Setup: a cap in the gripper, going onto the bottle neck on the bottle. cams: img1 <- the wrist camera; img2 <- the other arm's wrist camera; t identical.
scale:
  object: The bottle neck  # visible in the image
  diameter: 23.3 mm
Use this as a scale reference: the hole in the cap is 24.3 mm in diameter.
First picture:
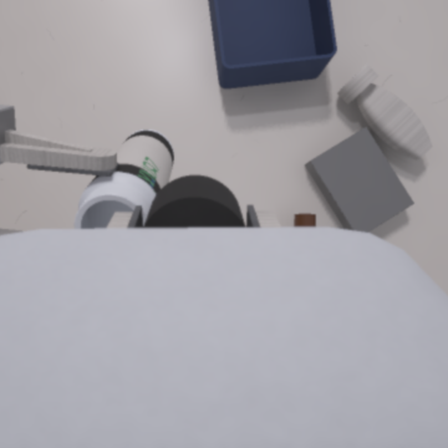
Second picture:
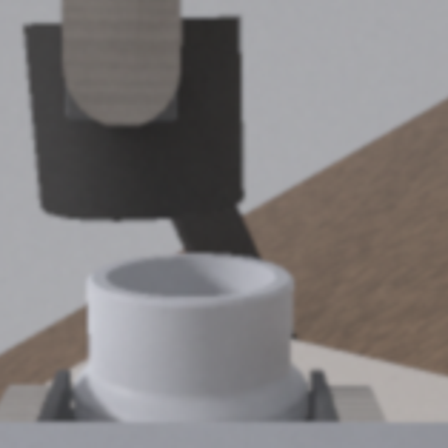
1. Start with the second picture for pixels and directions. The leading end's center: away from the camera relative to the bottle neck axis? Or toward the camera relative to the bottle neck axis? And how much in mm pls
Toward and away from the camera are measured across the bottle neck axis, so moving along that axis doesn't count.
26 mm away
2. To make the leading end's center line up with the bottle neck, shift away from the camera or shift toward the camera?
Toward
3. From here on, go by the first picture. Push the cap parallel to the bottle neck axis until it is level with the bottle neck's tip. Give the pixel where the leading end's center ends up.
(195,215)
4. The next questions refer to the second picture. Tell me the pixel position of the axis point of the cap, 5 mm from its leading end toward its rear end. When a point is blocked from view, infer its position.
(140,165)
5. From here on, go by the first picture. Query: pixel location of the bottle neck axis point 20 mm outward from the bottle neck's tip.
(97,258)
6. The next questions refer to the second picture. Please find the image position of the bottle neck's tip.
(190,275)
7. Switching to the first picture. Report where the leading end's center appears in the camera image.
(195,219)
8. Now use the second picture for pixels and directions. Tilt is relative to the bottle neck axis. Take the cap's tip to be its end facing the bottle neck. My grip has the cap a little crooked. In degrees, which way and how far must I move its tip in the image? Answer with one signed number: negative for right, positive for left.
2°
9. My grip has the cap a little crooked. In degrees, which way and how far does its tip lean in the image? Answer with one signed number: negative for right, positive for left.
-2°
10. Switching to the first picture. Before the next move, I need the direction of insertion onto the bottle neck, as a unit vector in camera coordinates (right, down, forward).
[0.00, -0.37, 0.93]
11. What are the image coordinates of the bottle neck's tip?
(111,229)
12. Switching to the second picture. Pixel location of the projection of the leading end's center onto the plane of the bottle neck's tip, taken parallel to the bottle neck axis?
(143,231)
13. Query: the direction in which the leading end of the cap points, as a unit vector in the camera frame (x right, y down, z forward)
[0.04, 0.93, 0.36]
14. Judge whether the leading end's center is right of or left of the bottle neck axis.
Left
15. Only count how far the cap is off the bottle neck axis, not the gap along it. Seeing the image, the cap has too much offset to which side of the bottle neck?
The left
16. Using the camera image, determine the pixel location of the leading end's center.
(143,202)
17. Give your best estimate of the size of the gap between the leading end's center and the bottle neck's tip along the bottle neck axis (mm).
4
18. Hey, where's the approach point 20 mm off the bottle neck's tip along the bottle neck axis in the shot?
(189,89)
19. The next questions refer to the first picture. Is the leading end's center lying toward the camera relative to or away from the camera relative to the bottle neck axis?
Toward
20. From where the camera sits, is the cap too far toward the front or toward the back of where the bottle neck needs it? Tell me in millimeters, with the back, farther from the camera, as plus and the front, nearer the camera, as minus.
-12 mm
